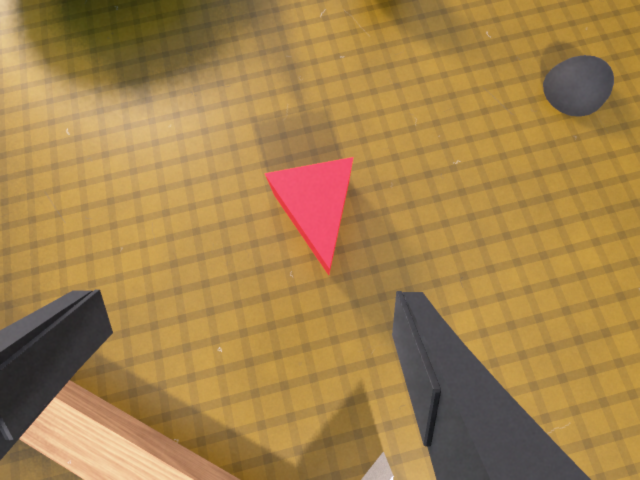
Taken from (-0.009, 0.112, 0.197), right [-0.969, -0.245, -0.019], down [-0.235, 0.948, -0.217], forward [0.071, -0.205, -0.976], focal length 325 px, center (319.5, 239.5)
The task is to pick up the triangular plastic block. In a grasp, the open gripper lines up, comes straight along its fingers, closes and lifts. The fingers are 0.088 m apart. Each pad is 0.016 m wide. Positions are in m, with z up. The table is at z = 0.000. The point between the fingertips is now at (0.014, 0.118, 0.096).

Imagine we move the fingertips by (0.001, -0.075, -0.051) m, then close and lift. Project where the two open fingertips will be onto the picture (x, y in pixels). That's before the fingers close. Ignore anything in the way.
(226, 165) and (399, 164)

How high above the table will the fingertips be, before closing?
0.045 m

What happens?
The fingers miss it, and close on air.

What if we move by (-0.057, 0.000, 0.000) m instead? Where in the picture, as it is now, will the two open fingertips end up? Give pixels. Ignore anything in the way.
(284, 359) and (586, 362)

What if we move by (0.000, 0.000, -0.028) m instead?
(154, 311) and (379, 313)

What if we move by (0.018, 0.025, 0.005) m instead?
(4, 381) and (316, 385)

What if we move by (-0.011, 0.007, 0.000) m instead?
(130, 343) and (424, 346)

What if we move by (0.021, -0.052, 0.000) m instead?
(108, 146) and (363, 145)

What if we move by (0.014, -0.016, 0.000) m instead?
(85, 251) and (359, 252)

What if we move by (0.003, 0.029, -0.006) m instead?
(74, 402) and (360, 405)
